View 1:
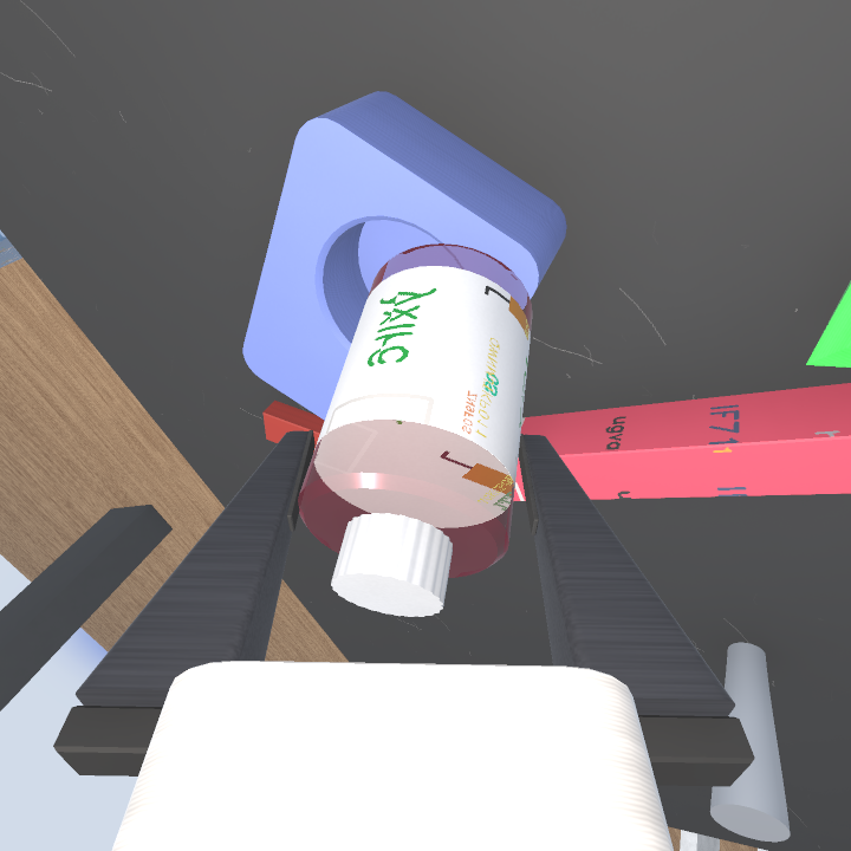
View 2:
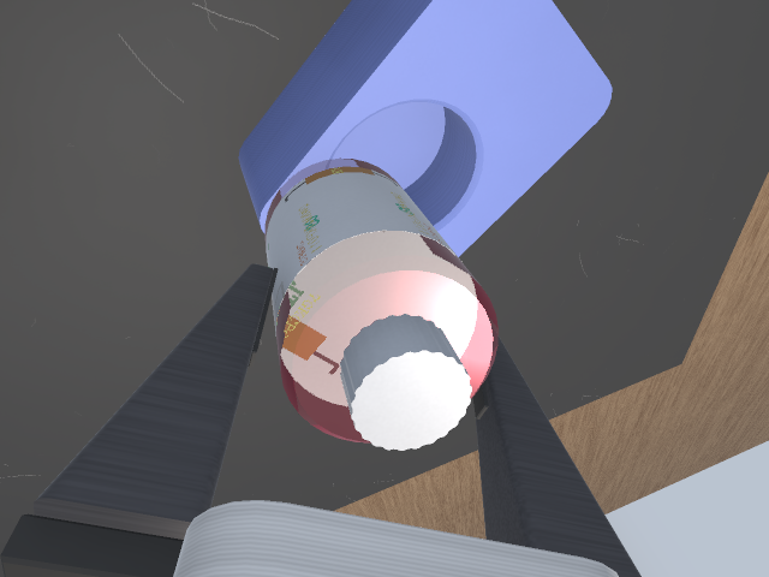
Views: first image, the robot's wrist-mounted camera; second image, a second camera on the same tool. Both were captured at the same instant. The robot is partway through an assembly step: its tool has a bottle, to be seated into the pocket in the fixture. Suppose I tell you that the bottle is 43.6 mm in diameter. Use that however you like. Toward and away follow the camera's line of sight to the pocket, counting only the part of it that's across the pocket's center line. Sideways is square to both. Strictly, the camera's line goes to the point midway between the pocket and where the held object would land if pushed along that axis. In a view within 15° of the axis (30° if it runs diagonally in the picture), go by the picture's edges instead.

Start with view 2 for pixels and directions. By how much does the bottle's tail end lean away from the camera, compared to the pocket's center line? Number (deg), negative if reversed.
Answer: -18

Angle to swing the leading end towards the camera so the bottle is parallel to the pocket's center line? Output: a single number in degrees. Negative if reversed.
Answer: 18

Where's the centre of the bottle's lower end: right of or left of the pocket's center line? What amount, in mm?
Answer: Left, 24.5 mm

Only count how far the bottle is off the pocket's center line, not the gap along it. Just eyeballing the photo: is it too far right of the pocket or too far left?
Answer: It's too far left.
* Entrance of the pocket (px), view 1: (393, 305)
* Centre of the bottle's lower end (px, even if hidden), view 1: (451, 307)
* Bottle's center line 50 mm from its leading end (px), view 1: (416, 462)
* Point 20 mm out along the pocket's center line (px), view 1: (364, 337)
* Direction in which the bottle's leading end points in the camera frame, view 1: [0.18, -0.80, 0.57]
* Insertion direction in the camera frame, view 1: [0.38, -0.60, 0.70]
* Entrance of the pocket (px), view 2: (404, 181)
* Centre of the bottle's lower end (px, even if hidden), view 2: (339, 229)
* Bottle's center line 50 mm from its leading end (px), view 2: (375, 315)
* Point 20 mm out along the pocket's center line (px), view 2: (429, 219)
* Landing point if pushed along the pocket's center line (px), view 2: (327, 204)
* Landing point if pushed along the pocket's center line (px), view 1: (466, 287)

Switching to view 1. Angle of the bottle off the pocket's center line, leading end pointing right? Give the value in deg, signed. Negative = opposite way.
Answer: -17

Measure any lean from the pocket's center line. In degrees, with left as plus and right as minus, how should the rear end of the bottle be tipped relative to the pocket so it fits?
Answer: +17°

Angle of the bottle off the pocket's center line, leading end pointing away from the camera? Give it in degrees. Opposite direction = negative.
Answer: -5

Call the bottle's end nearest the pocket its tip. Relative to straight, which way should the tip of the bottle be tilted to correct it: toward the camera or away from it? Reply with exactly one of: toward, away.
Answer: away
